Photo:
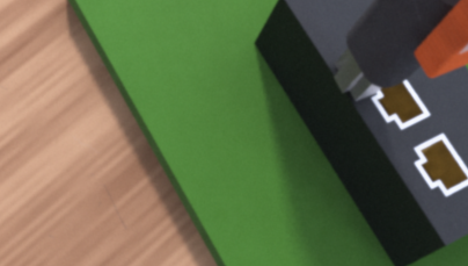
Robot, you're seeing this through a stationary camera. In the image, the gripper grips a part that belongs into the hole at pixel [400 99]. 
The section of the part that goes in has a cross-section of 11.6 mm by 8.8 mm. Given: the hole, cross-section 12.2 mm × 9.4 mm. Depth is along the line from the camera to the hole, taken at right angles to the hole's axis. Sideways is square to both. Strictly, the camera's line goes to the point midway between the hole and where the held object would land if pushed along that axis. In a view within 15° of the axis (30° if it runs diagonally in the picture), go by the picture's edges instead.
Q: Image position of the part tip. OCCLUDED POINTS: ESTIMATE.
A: x=355, y=78
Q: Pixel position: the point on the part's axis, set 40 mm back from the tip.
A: x=420, y=8
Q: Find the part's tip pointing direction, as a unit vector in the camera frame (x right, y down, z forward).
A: [-0.08, 0.39, 0.92]
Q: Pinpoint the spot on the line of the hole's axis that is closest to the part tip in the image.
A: x=400, y=99
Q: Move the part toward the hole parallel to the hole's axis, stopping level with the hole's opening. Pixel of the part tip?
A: x=354, y=79
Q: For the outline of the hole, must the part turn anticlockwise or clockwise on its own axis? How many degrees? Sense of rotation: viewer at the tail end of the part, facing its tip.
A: Anticlockwise, 4.5°
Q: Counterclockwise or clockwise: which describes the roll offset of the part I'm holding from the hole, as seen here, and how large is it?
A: Clockwise, 4.5°.
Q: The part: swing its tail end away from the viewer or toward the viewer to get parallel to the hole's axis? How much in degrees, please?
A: Toward, 2.2°
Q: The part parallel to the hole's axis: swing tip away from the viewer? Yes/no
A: Yes
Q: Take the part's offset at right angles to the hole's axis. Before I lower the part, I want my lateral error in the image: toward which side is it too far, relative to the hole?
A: The left.
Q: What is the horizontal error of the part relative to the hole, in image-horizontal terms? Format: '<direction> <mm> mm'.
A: left 12.3 mm
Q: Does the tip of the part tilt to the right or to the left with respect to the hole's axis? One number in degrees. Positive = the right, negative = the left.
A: -1.0
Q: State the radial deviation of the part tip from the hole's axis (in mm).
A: 13.0 mm
